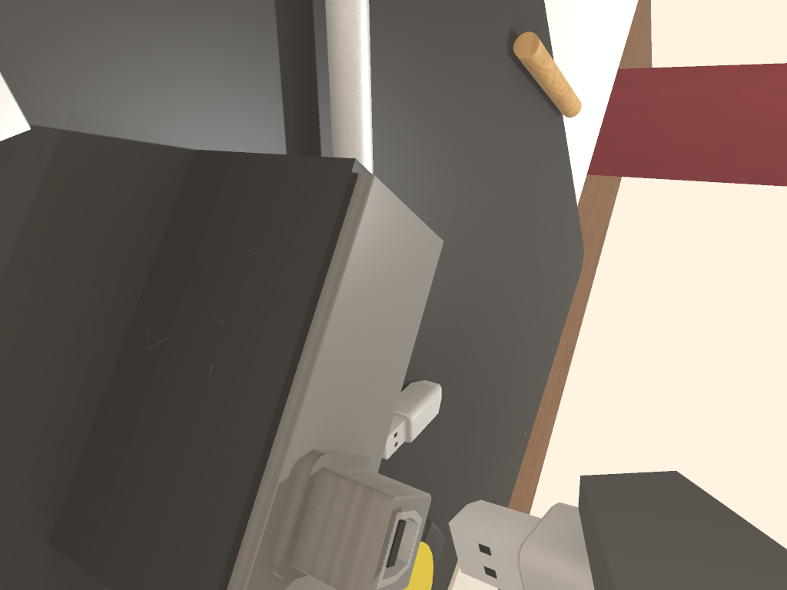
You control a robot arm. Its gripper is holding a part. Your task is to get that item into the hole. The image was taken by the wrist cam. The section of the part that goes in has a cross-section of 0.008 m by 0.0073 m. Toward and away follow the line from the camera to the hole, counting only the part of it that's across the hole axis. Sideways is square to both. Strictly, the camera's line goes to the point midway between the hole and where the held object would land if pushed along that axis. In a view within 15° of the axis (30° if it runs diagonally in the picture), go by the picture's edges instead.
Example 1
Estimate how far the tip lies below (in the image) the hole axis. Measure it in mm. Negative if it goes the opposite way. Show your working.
Tip at x=468, y=531, hole at x=402, y=546
Gap along the axis ≈ 8.4 mm
Pushed straight in, it lands at x=417, y=509
Its miss has a component of 40.0 px toward the top of the picture
Scale that way ≈ 7.28 px/mm
Offset = 40.0 / 7.28 = 5.5 mm
=> -5.5
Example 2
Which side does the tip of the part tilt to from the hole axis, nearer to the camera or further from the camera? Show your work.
If it were straight, the part would be seen about 74° from end-on
It's seen about 55° from end-on
Its rear end leans 74 - 55 = 19° nearer to the camera, so its tip points further from the camera
=> further
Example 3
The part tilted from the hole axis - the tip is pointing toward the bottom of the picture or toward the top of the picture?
down
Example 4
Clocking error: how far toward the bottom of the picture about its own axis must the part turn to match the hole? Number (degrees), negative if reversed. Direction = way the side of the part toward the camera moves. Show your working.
Across its tip, its midline runs from x=453, y=547 to x=483, y=515
Matched to the hole, that would run from x=453, y=531 to x=483, y=531
So it's rolled about 36° toward the bottom of the picture
=> -36
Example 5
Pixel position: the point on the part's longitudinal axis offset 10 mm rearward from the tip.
x=530, y=553
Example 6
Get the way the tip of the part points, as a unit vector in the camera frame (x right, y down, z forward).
[-0.70, 0.02, 0.71]
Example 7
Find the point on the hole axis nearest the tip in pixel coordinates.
x=454, y=570
